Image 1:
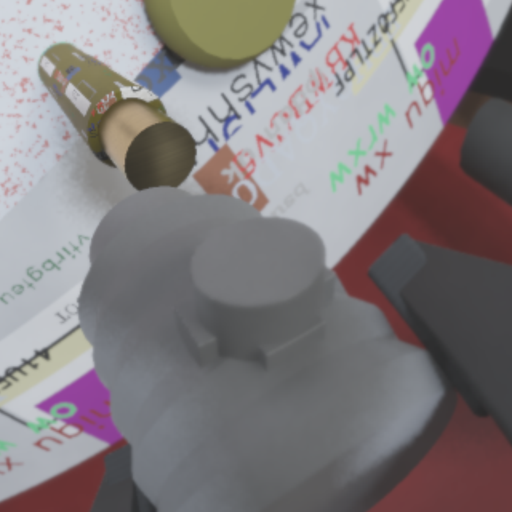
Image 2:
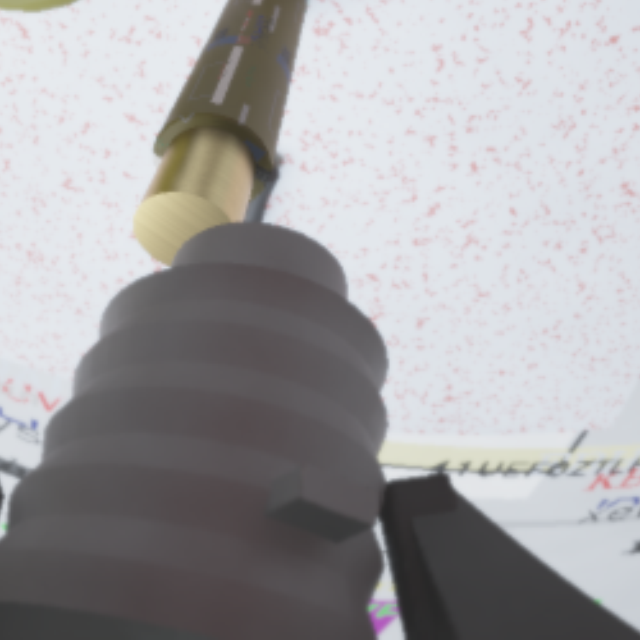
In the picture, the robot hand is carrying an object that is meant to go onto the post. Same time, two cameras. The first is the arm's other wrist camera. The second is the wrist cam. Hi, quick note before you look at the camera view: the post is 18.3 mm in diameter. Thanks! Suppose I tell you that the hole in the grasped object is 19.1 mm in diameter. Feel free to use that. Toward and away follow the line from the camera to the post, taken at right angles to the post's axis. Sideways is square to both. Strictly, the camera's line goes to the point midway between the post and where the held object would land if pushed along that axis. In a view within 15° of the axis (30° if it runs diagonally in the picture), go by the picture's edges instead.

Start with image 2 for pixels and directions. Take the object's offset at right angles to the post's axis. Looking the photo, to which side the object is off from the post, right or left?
Right

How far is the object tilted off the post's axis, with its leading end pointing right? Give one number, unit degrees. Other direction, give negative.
0.0

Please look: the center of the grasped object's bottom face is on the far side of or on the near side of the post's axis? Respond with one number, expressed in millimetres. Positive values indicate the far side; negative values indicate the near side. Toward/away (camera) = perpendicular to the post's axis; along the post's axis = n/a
-5.6

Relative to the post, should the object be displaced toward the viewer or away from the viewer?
Away from the viewer
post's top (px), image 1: (161, 159)
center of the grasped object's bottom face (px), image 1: (150, 243)
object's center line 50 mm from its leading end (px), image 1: (273, 418)
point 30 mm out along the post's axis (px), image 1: (223, 217)
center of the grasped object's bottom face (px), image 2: (258, 285)
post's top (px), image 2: (184, 233)
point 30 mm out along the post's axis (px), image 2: (137, 350)
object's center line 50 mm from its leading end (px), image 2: (190, 557)
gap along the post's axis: 14.6 mm
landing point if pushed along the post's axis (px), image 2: (270, 231)
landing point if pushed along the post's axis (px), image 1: (129, 212)
